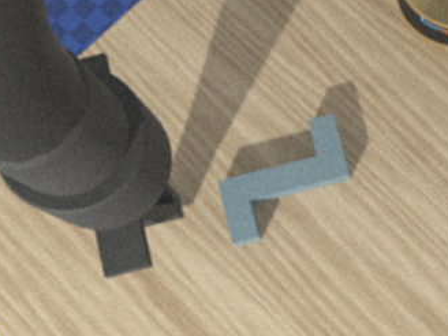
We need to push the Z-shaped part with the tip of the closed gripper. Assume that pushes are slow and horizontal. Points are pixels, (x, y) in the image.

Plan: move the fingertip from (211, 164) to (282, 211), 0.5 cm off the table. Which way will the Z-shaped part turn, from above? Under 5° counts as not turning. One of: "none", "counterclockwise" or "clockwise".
counterclockwise
